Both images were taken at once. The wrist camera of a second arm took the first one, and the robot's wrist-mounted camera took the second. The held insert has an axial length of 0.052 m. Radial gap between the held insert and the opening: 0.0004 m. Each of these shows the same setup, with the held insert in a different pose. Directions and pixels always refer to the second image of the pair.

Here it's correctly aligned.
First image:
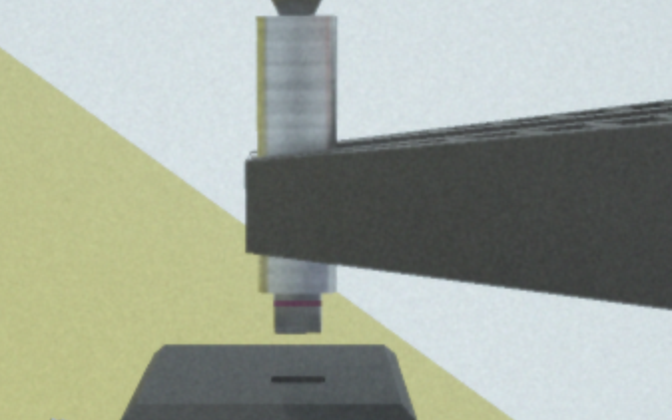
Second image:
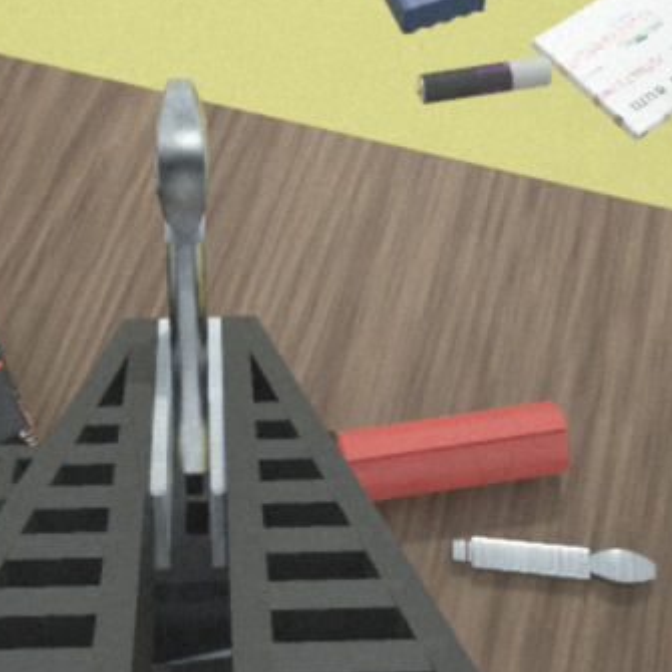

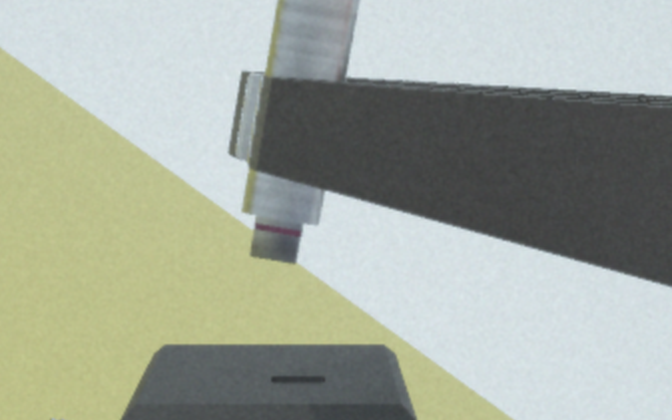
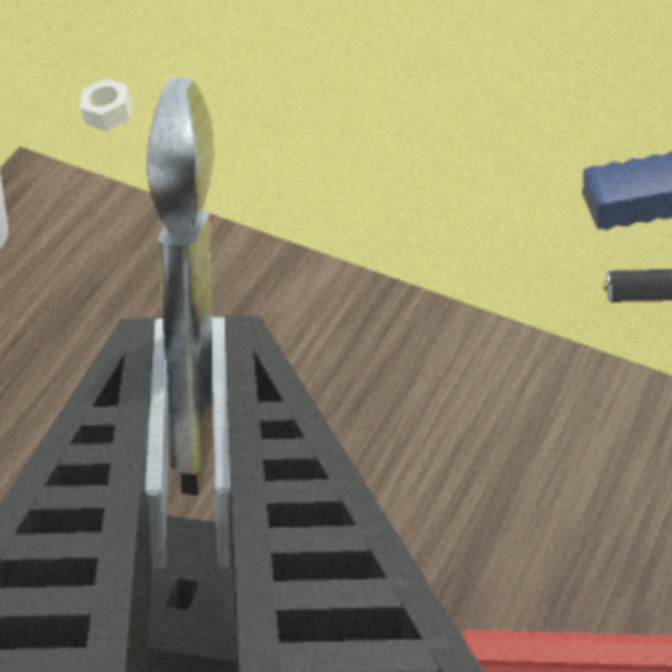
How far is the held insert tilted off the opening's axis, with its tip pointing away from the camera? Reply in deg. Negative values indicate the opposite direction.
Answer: +10
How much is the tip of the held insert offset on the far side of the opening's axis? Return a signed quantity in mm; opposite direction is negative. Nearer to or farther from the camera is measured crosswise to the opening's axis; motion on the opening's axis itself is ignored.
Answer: +2.6
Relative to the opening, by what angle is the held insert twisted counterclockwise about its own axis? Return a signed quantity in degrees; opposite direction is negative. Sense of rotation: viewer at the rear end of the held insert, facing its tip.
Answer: +1
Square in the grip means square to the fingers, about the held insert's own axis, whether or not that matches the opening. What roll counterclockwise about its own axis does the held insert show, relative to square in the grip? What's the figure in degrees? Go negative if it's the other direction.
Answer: -13
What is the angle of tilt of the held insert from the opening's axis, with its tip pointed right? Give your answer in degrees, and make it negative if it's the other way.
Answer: +2
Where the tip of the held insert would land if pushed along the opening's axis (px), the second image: (193, 582)

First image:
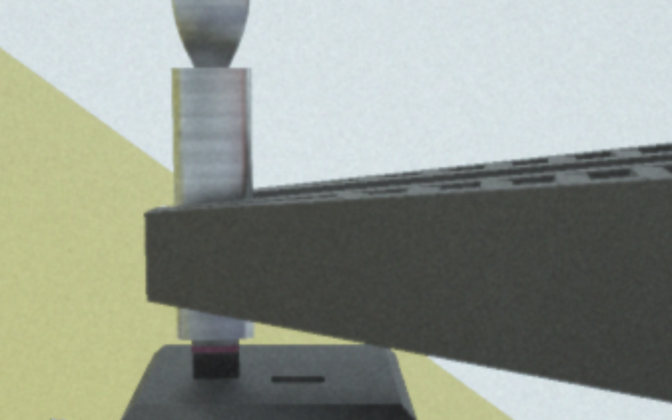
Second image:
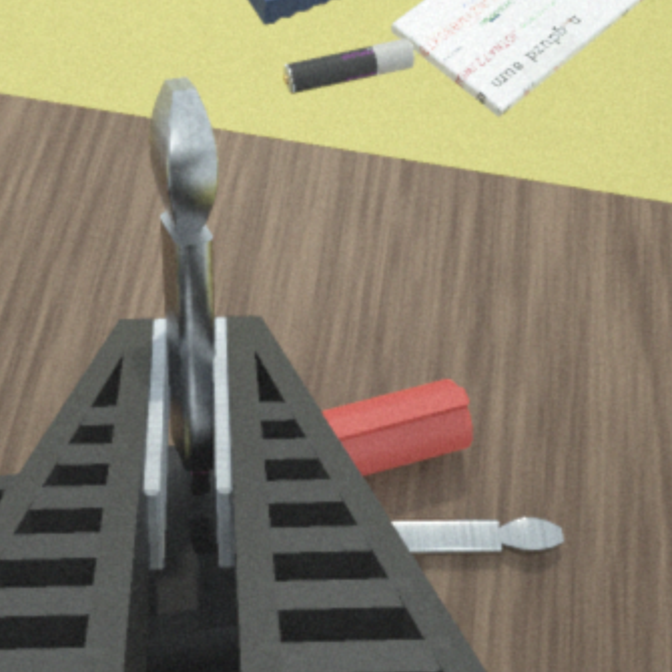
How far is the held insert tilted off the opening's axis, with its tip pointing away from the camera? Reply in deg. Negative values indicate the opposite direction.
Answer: 0
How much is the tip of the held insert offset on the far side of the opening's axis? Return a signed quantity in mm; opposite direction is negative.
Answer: +9.5
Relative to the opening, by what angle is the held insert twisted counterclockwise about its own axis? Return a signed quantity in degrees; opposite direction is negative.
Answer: +6
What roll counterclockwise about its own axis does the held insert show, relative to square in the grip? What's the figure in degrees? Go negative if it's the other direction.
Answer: +16
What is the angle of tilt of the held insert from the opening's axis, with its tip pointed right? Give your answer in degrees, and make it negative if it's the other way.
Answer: 0
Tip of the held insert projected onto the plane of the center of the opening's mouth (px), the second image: (196, 482)

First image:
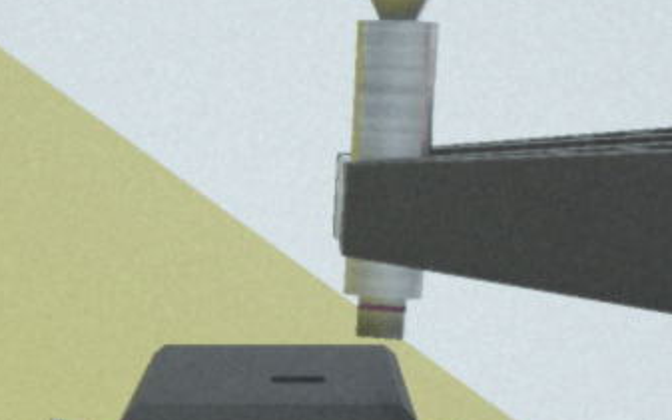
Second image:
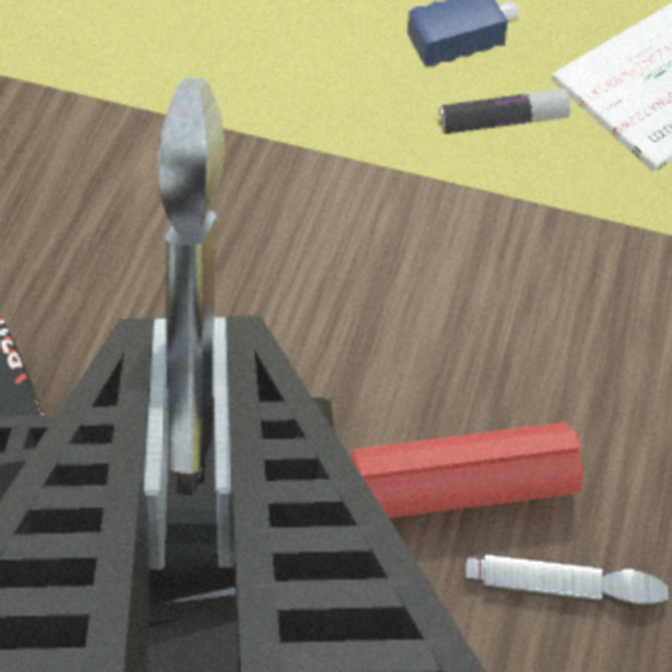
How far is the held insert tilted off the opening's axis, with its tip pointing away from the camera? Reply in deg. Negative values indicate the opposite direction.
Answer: +3
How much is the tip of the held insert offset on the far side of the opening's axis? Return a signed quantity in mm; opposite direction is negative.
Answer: -9.5
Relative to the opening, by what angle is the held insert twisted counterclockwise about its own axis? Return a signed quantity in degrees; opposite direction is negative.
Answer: -11
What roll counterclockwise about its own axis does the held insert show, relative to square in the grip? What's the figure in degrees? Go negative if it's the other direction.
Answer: -13
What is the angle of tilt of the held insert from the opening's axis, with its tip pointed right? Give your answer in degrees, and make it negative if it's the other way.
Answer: -2
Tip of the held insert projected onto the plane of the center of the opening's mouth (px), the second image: (191, 515)
